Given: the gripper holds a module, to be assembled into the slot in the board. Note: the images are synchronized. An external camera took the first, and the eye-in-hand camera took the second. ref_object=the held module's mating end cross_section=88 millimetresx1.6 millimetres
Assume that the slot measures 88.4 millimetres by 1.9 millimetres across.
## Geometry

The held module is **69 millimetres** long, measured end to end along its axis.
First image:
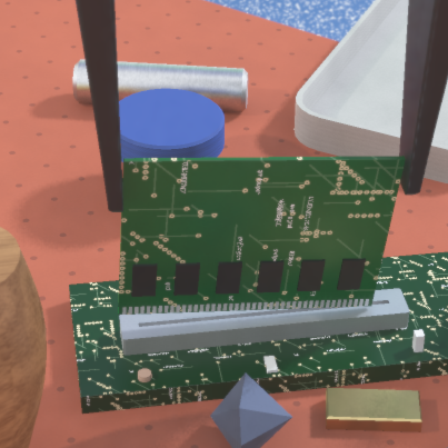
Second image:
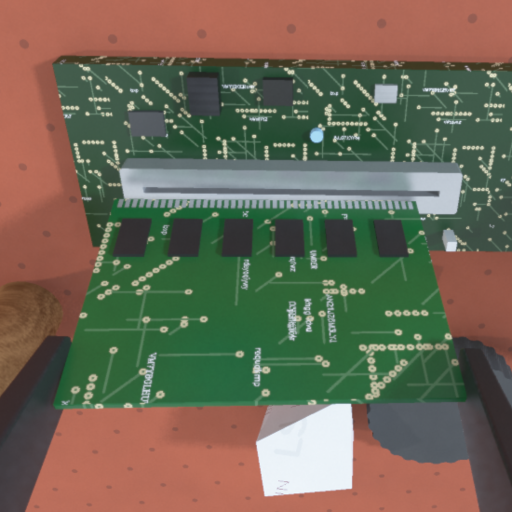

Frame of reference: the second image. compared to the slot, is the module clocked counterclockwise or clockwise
clockwise
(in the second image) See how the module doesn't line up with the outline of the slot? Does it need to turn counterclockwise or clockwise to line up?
counterclockwise
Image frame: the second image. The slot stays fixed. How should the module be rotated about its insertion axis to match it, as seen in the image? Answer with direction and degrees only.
counterclockwise 2 degrees
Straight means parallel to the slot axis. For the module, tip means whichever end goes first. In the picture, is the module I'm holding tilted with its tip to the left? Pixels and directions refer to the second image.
Yes
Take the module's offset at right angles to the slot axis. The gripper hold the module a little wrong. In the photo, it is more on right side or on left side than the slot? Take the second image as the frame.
Left side
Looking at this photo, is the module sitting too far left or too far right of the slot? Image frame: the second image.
It's sitting too far left.
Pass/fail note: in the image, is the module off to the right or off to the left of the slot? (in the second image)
Off to the left
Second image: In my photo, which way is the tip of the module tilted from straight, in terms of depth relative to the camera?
Toward the camera
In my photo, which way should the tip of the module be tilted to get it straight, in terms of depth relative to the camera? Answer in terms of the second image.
Away from the camera
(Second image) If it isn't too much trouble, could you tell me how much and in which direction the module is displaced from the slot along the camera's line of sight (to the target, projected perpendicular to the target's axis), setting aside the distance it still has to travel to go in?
2.0 mm away from the camera
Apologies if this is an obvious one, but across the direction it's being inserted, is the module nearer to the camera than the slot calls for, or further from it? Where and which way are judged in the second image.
further
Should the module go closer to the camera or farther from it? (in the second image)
Closer
